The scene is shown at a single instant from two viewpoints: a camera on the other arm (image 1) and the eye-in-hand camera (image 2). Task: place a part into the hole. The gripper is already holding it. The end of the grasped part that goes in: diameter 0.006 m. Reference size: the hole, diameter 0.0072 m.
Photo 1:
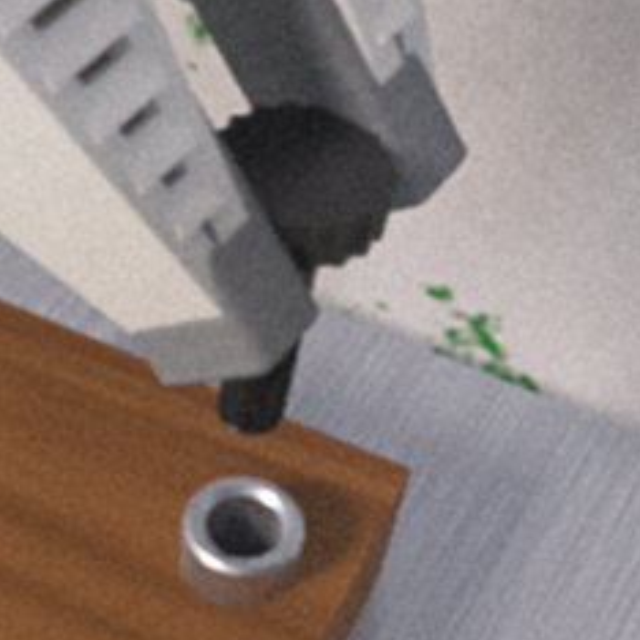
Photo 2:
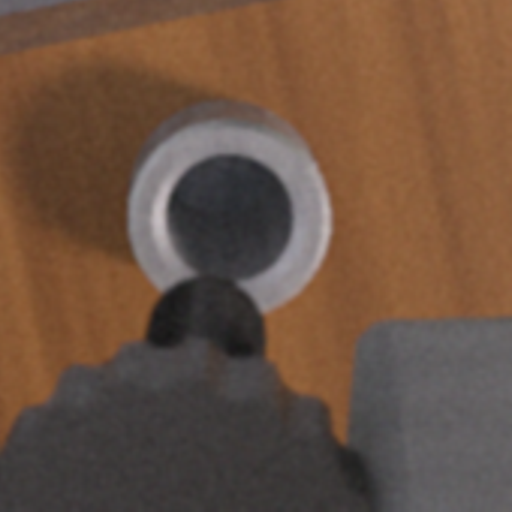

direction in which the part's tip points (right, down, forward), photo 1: [-0.10, 0.60, 0.79]
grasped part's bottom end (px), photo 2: (206, 332)
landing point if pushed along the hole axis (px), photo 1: (235, 498)
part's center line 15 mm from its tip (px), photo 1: (276, 286)
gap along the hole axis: 13 mm
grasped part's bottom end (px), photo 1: (249, 412)
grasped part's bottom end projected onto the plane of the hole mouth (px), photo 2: (199, 260)
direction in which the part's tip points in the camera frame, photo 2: [0.10, -0.02, 1.00]
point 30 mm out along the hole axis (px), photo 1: (282, 300)
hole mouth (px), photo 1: (244, 522)
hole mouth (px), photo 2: (229, 220)
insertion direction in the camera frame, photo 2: [0.02, -0.02, 1.00]
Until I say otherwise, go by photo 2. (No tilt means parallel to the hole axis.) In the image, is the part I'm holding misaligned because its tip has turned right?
Yes
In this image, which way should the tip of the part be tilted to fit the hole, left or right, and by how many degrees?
Left, 4 degrees
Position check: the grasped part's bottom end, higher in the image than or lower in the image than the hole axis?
lower
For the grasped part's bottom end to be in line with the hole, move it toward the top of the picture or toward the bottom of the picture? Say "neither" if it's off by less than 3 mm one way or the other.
neither
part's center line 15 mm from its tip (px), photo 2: (191, 448)
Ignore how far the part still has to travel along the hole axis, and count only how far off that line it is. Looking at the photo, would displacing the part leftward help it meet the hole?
No
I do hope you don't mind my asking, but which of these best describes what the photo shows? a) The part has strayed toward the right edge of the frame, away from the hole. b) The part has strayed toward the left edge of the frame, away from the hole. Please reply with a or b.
b
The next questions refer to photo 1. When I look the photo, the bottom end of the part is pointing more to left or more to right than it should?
left
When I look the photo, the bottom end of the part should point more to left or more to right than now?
right
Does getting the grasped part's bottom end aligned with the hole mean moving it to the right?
yes
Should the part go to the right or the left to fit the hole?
It should go to the right.
